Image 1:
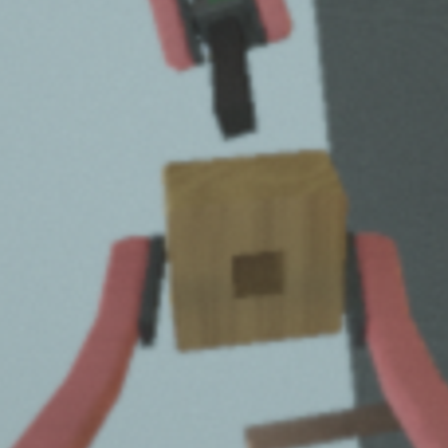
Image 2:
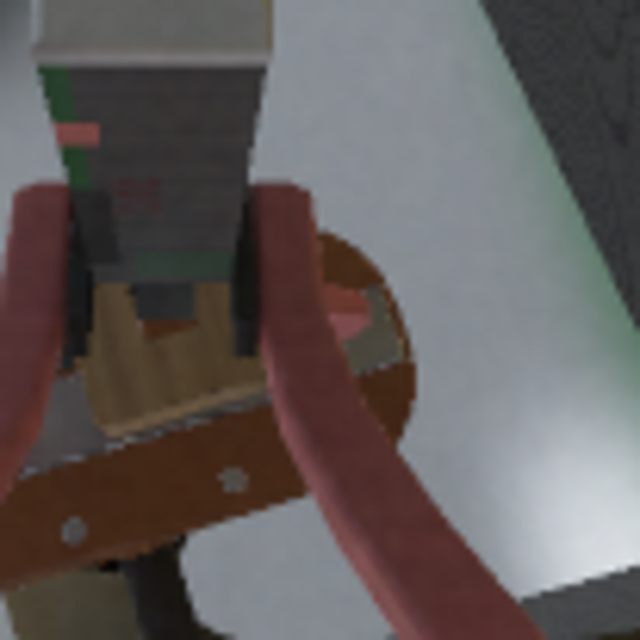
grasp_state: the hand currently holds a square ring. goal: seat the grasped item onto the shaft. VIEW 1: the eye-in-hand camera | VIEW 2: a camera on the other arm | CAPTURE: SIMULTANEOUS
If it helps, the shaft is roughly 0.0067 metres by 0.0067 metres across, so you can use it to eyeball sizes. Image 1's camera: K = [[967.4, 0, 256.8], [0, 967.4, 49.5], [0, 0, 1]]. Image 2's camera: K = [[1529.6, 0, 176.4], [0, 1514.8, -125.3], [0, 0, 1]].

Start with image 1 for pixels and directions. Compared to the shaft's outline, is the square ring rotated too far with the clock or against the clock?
with
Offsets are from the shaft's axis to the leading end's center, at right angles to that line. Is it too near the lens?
No
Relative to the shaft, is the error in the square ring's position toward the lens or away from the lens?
Away from the lens
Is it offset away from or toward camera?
Away
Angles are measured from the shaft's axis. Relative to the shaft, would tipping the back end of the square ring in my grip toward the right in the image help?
No
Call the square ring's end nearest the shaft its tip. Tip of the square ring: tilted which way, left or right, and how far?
5° to the left
